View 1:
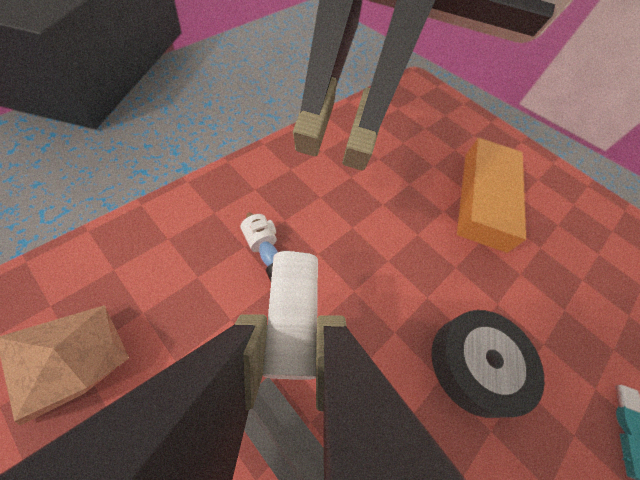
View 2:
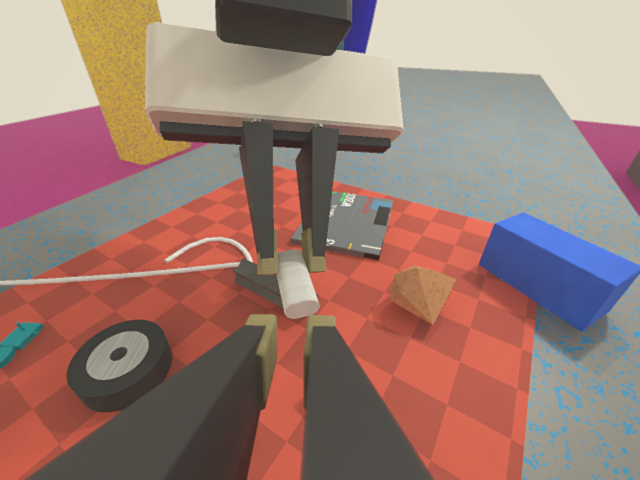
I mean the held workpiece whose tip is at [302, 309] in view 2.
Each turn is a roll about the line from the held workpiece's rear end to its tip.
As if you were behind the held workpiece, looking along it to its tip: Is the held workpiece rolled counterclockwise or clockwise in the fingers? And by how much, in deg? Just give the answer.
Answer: clockwise, 12°
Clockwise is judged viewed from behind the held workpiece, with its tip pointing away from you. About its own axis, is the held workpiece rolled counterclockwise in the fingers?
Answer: no
